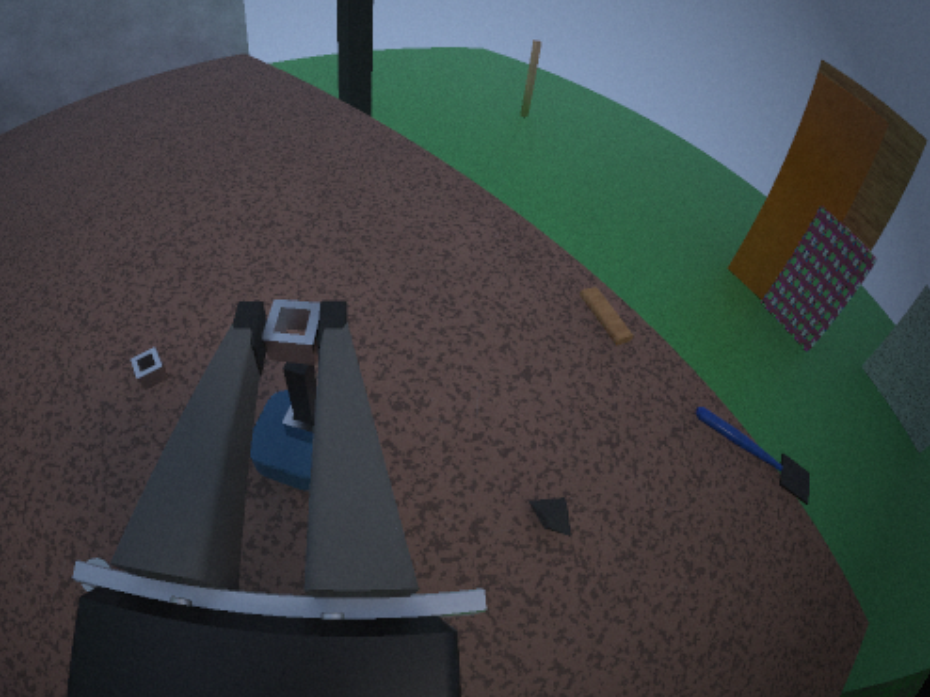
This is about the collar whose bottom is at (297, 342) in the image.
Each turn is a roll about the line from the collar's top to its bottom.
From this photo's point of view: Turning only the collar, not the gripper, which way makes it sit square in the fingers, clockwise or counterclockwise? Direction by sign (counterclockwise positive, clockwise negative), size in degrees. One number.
8
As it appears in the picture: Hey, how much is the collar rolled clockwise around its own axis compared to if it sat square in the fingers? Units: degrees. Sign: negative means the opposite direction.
8
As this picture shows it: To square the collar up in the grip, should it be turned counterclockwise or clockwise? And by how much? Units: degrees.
counterclockwise, 8°
